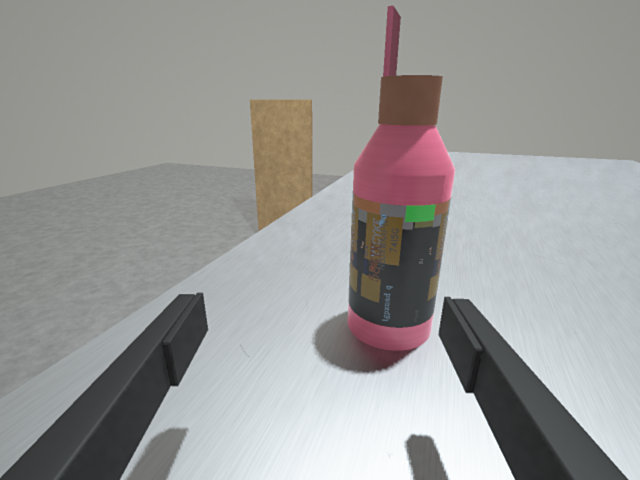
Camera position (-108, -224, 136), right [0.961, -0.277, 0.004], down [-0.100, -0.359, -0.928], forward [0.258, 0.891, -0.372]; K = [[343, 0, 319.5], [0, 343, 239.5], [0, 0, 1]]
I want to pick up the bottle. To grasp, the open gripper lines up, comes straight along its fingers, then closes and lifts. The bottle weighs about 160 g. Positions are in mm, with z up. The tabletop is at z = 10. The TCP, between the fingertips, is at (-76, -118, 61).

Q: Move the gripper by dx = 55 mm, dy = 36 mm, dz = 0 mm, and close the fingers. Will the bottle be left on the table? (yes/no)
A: yes

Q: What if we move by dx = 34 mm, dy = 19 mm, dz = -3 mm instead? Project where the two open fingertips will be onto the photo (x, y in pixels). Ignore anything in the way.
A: (284, 283) and (478, 286)

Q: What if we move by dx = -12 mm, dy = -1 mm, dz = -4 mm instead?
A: (172, 326) and (411, 330)
